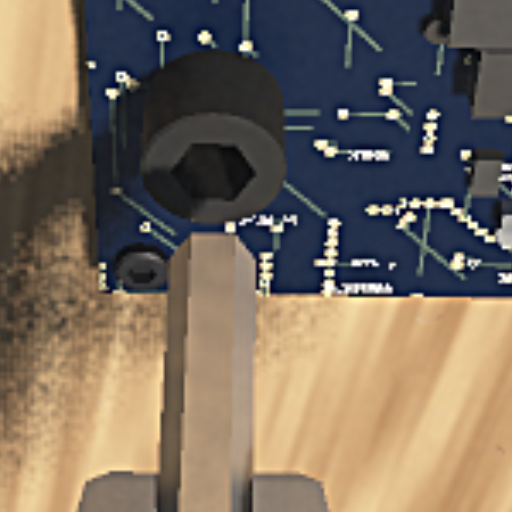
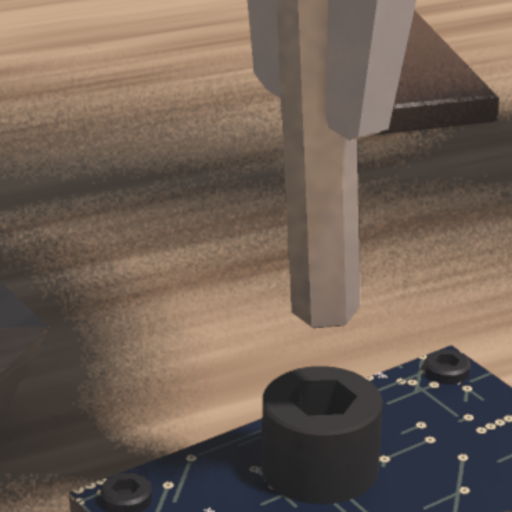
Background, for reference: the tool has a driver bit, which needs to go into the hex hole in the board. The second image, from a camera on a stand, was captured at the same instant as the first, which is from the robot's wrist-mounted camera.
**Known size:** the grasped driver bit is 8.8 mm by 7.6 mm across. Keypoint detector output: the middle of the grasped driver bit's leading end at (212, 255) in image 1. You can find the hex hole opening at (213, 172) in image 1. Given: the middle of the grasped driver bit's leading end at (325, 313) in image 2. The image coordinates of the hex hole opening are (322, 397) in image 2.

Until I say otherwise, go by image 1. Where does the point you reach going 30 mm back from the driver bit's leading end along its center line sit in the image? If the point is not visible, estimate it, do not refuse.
(205, 501)
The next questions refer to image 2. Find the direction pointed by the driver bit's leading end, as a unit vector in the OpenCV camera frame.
[0.03, 0.84, 0.55]
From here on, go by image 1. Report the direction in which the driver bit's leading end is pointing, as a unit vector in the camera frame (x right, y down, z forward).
[-0.02, -0.73, 0.68]
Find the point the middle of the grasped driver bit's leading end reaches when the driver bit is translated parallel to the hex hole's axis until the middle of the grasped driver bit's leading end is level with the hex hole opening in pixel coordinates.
(214, 172)
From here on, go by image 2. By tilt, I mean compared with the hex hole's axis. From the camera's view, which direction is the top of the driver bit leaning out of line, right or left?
Left
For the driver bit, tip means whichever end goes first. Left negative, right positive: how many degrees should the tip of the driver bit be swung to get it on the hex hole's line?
-3°
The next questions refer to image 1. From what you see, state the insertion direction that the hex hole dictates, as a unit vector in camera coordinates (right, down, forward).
[-0.03, -0.69, 0.73]
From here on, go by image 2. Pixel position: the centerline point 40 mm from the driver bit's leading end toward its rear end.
(315, 17)
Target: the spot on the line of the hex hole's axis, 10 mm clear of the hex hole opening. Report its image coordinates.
(324, 332)
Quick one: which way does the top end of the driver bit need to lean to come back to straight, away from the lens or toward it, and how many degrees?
Away from the lens, 2°
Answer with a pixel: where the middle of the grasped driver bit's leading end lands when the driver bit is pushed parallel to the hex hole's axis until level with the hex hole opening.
(323, 397)
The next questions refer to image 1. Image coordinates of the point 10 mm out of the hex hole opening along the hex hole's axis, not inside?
(212, 235)
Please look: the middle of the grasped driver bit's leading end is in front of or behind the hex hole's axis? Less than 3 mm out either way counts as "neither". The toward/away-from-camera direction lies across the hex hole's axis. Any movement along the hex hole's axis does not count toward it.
neither
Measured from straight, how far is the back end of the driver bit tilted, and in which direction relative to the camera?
4°, away from the camera
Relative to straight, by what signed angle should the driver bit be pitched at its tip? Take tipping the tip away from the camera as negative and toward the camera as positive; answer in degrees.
-4°
